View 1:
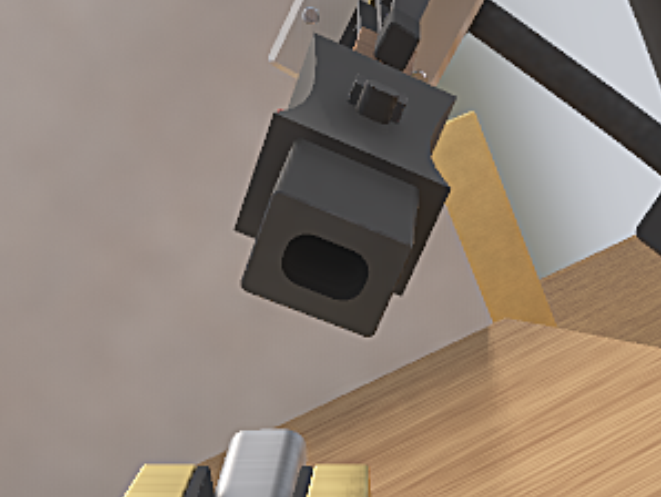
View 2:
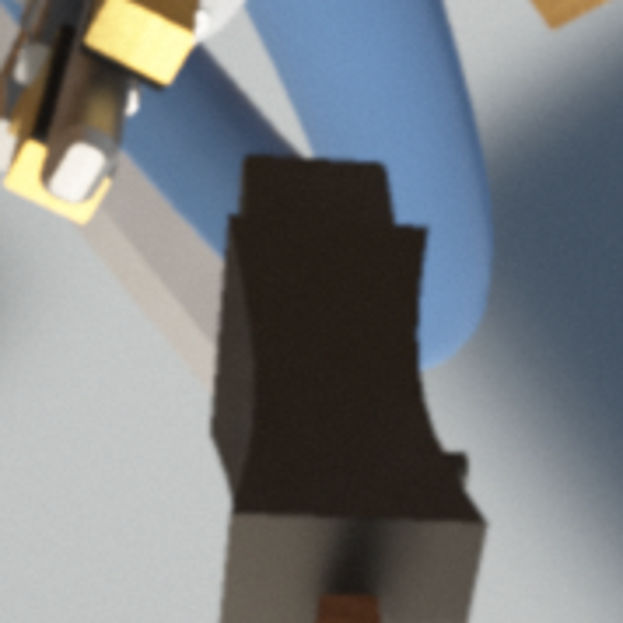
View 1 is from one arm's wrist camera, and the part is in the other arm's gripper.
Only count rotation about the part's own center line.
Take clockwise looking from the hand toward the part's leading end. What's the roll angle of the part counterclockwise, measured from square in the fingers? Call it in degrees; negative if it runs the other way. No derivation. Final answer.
-6

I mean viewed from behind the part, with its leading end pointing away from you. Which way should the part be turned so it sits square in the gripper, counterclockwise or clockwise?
Counterclockwise

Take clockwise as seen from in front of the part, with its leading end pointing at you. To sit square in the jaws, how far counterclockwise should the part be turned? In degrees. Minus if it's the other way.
-6

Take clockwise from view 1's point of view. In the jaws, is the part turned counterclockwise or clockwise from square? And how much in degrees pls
Counterclockwise, 6°
